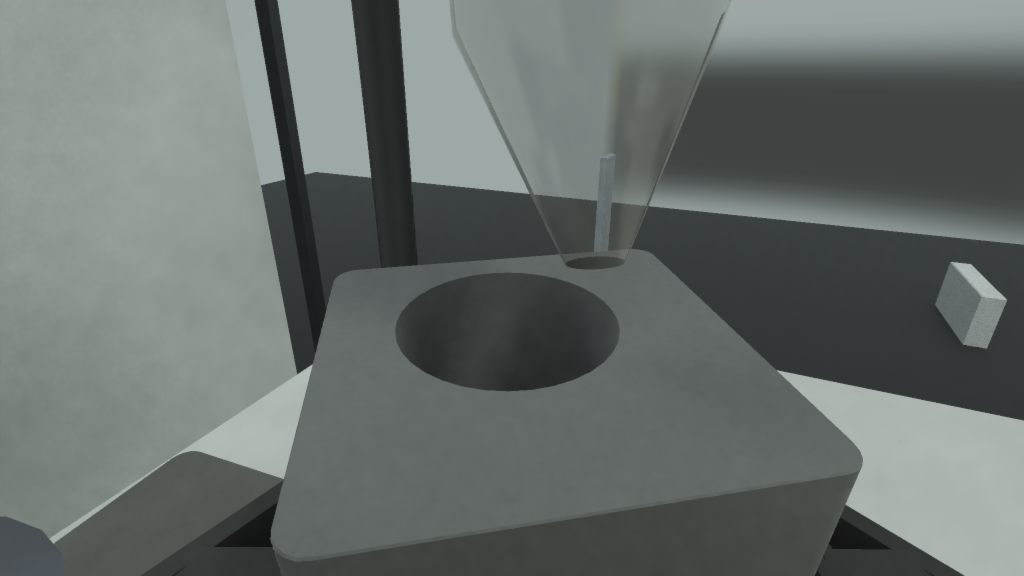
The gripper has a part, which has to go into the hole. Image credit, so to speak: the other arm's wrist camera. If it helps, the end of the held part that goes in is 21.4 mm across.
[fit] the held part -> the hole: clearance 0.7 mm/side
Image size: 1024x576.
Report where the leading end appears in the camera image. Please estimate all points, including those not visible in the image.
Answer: (594, 262)
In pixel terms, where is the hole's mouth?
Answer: (507, 320)
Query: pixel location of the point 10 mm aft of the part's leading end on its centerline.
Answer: (590, 146)
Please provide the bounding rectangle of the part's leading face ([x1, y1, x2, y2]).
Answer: [564, 256, 625, 269]
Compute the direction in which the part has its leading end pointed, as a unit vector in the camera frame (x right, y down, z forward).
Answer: [0.08, 0.96, 0.25]
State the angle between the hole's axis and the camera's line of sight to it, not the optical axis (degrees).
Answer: 59
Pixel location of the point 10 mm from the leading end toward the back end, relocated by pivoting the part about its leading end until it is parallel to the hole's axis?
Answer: (604, 148)
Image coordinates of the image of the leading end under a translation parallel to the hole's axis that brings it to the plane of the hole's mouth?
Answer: (588, 341)
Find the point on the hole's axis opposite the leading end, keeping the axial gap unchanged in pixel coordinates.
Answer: (507, 246)
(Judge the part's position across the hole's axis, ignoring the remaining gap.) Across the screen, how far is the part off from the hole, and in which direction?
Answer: 8.1 mm to the right
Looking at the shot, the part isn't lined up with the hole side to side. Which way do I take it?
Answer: Left
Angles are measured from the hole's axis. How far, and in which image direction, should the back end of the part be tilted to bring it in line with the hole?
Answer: 6° to the right
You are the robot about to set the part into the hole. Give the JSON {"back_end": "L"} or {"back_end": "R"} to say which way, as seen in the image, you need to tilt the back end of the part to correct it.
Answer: {"back_end": "R"}
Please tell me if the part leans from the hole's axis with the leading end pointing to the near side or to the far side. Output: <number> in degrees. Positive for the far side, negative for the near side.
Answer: -13
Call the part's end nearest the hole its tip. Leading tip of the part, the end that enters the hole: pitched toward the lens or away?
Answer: Toward the lens
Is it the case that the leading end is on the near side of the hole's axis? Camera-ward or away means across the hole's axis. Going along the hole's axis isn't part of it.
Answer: yes
